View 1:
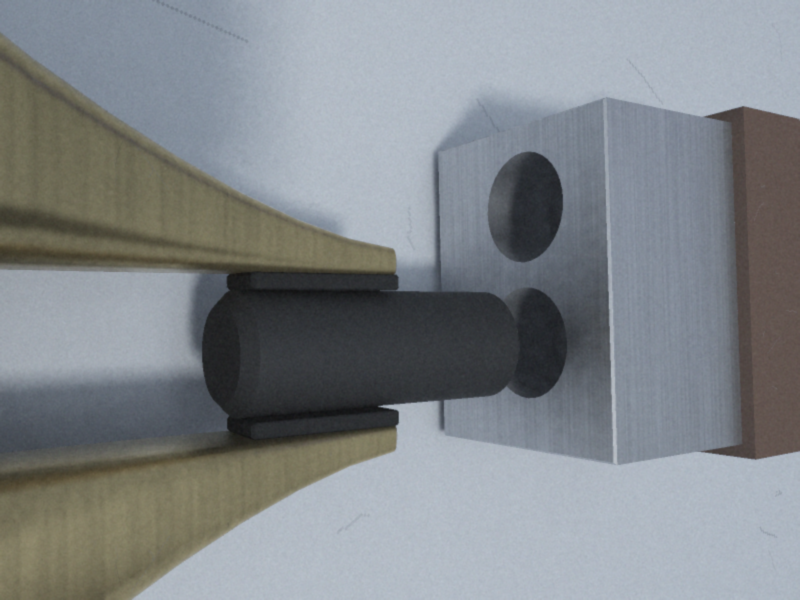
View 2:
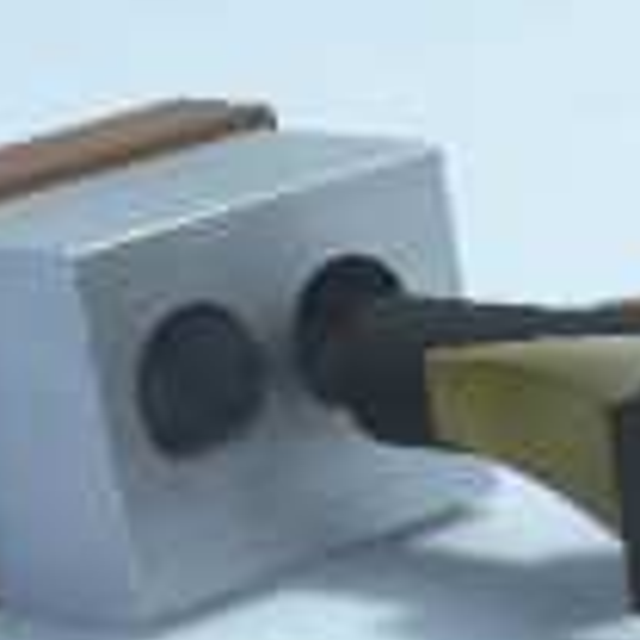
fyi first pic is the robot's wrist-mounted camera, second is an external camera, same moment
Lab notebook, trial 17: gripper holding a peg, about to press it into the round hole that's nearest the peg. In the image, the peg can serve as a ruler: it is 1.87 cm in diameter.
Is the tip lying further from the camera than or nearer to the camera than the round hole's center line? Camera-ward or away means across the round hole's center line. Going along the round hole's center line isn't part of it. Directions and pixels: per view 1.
further
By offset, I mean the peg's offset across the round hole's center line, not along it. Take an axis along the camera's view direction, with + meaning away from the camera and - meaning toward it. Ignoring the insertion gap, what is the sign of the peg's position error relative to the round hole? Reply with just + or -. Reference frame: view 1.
+
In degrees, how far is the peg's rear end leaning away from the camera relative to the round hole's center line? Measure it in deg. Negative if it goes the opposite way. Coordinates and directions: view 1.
-1
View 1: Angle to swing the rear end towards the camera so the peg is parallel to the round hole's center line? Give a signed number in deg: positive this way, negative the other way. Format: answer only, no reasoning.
-1
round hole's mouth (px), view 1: (526, 342)
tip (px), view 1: (491, 343)
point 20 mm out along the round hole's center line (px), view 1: (436, 346)
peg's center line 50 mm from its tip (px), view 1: (229, 353)
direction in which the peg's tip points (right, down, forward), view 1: [0.82, 0.00, 0.57]
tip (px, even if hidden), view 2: (386, 369)
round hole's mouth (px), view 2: (353, 334)
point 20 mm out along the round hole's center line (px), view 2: (465, 347)
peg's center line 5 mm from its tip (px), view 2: (414, 371)
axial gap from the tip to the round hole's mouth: 4.8 mm
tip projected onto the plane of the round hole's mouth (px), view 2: (360, 366)
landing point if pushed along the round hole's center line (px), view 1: (511, 342)
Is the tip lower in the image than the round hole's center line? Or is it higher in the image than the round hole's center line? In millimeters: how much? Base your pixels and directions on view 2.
lower, 3.8 mm
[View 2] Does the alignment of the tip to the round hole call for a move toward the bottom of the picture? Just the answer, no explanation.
no
